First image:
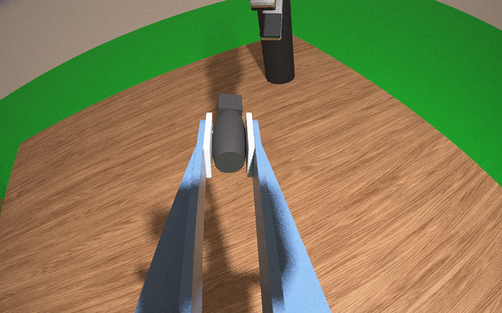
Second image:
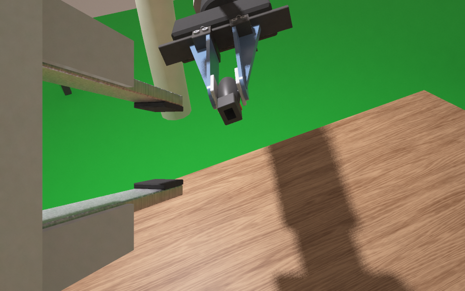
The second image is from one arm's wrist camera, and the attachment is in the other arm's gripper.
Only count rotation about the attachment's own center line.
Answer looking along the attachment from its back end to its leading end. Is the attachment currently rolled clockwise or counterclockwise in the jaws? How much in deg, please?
Clockwise, 5°
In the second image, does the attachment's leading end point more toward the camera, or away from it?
Toward
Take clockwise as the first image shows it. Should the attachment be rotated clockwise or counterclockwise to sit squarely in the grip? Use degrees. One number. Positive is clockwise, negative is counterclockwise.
-5
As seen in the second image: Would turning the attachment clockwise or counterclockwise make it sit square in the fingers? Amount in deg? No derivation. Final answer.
Clockwise, 5°
